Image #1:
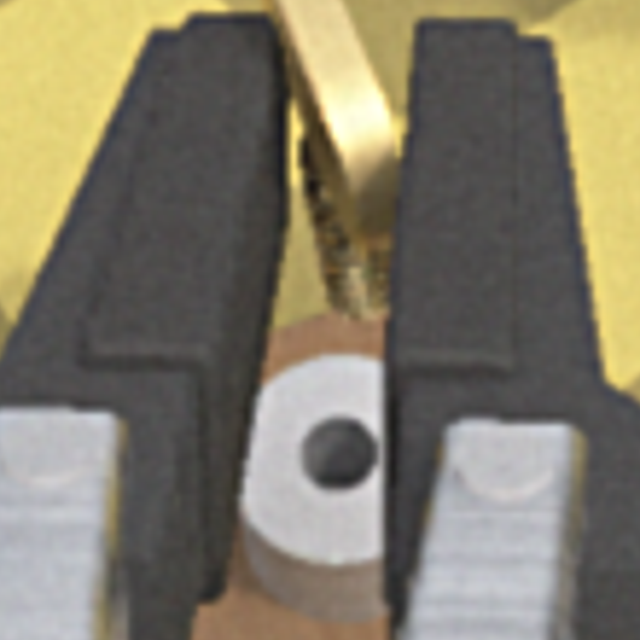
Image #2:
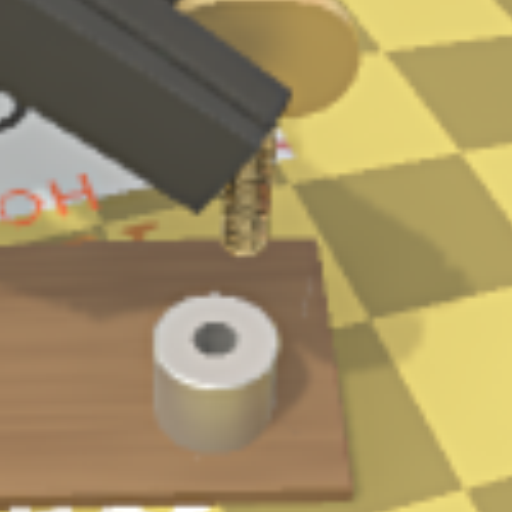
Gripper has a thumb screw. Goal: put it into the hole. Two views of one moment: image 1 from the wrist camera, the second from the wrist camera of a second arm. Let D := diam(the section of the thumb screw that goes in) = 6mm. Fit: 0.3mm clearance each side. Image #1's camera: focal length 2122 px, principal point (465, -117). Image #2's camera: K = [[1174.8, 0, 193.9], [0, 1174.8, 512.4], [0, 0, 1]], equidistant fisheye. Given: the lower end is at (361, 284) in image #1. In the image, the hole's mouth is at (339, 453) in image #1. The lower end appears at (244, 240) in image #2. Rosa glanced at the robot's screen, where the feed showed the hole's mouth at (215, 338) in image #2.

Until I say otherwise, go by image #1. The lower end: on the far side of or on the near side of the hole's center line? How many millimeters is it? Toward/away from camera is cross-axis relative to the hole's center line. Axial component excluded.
far side, 3.6 mm
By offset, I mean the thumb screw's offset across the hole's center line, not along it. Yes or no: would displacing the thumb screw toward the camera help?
Yes
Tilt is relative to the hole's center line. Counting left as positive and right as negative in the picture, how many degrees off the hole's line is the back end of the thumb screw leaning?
2°
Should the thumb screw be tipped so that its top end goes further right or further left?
right
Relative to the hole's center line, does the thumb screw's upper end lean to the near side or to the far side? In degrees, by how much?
0°
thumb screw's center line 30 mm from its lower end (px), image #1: (326, 68)
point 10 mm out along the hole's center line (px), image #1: (333, 403)
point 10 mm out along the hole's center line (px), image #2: (217, 289)
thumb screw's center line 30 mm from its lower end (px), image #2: (258, 33)
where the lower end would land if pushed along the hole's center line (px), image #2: (237, 358)
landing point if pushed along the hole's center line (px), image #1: (370, 407)
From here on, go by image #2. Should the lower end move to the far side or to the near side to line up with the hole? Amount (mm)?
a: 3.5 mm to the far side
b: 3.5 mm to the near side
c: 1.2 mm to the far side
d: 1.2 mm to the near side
a
